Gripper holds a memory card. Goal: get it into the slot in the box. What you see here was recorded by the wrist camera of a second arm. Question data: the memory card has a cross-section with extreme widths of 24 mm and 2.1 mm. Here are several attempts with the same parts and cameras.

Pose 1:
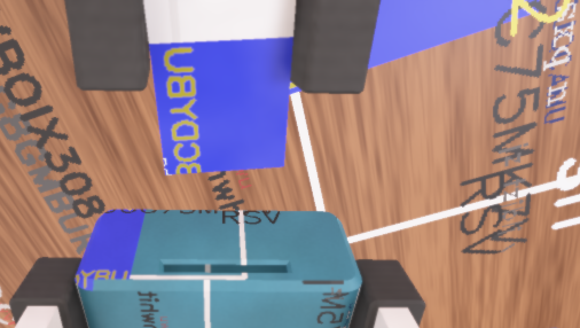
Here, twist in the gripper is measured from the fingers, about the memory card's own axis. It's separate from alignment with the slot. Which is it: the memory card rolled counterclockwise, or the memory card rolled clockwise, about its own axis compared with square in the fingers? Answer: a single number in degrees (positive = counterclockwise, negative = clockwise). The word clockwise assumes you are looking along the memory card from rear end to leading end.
0
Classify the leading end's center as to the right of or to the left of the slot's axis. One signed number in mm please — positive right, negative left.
-0.4
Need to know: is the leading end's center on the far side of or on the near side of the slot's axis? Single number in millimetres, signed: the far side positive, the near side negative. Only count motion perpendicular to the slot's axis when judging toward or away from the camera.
+15.3
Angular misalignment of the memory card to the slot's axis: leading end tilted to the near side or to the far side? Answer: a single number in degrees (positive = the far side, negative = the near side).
0
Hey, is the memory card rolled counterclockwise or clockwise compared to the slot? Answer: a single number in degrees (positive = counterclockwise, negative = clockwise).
+6
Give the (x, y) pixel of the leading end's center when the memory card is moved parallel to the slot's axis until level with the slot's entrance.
[223, 222]

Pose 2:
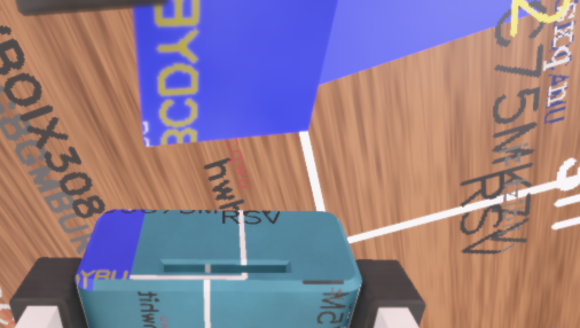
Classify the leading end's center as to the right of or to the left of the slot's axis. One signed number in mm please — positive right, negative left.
+0.1
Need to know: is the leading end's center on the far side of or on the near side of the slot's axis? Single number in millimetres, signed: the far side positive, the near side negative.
-5.7
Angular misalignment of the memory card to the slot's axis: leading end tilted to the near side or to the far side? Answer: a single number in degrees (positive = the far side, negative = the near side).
+8
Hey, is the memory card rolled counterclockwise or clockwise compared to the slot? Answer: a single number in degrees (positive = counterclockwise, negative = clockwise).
+16
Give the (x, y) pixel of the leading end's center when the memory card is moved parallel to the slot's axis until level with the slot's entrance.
[225, 285]

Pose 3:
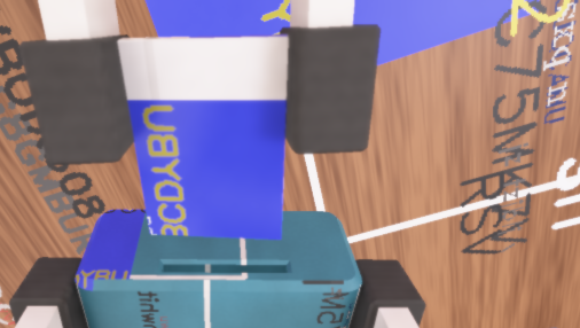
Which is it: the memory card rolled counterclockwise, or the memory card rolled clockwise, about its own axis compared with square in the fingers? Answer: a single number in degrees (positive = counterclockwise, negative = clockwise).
-9
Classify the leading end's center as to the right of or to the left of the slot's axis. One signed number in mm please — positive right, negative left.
-1.9
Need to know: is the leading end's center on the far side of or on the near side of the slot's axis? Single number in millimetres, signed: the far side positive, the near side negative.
-0.9
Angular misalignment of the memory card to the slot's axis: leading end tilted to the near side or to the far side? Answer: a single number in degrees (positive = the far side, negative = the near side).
-4
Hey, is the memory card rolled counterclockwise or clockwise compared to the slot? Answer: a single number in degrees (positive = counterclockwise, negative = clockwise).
-9
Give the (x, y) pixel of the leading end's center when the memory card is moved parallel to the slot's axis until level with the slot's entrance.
[215, 268]

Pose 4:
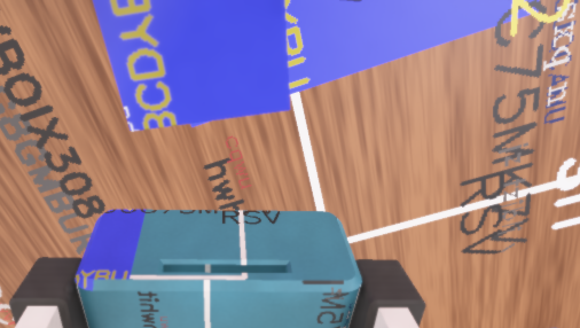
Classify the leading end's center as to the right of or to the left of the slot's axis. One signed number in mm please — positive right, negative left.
-2.8
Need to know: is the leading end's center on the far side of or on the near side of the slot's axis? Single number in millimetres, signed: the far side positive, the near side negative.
-1.2
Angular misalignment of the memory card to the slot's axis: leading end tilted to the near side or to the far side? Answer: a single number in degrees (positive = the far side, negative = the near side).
-1
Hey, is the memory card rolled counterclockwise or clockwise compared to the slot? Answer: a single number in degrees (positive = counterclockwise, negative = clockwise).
-2
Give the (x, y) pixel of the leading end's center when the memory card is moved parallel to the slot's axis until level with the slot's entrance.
[210, 269]

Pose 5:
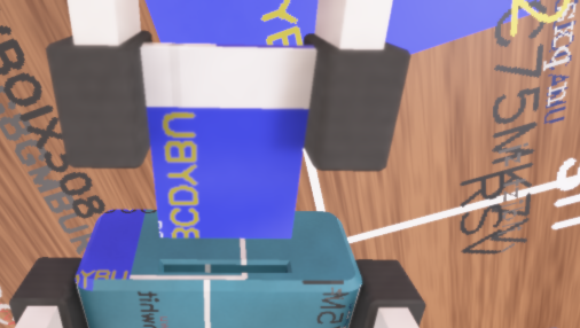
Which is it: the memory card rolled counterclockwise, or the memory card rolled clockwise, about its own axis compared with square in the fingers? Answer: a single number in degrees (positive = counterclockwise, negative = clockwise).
0
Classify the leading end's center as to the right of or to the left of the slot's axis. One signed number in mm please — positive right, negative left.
0.0
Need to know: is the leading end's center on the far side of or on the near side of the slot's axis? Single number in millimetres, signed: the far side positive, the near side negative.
0.0
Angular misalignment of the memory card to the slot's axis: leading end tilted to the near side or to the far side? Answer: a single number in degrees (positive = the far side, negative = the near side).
0
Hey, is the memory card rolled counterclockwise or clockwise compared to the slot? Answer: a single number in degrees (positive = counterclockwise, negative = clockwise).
0
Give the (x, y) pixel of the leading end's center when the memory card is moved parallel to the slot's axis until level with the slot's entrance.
[225, 266]
